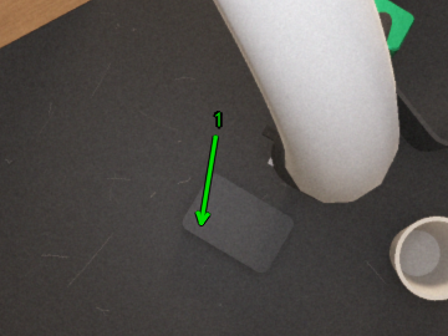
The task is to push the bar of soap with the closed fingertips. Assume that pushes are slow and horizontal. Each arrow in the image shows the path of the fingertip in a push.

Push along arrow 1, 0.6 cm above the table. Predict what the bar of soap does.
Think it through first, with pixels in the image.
The push goes from (215, 136) to (201, 223).
In the image, it goes mostly down.
The center of mass is at (237, 222).
The push's line passes left of the center of mass.
Pushing down, left of the center of mass, turns it counterclockwise.
Answer: It slides, and turns counterclockwise by about 40° (seen from above).
